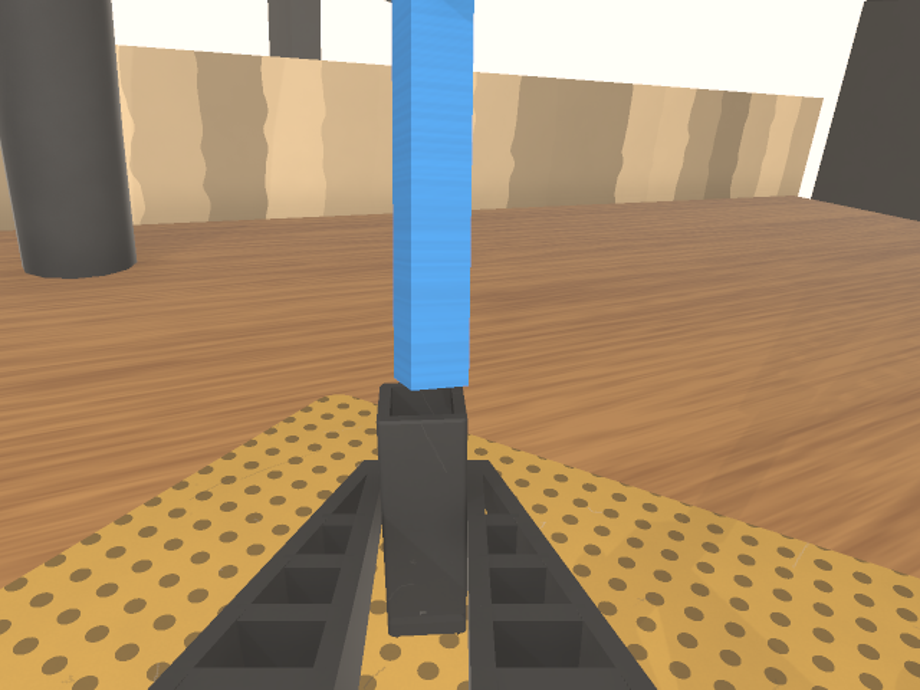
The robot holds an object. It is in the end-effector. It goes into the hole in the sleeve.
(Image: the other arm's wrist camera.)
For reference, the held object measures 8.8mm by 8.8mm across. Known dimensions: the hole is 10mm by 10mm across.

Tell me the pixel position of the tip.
[430, 381]
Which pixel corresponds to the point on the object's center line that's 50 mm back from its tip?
[431, 26]
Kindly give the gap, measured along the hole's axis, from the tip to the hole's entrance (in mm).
6 mm
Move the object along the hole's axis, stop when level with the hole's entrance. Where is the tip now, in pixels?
[431, 417]
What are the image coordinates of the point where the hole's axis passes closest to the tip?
[420, 365]
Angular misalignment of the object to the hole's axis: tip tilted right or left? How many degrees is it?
left, 1.4°
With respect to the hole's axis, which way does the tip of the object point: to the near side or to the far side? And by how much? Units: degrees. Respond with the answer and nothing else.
near side, 12.9°
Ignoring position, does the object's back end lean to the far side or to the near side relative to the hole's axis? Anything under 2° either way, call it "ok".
far side
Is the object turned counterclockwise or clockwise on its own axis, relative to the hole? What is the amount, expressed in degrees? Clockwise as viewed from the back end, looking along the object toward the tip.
counterclockwise, 18.0°
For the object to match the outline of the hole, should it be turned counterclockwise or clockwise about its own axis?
clockwise
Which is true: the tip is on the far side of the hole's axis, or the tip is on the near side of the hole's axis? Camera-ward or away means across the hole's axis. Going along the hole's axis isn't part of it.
near side
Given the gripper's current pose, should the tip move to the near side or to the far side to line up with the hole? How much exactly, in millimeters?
far side, 6 mm
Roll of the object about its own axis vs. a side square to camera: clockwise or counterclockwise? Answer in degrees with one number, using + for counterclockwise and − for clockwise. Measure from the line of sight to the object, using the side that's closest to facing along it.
19.4
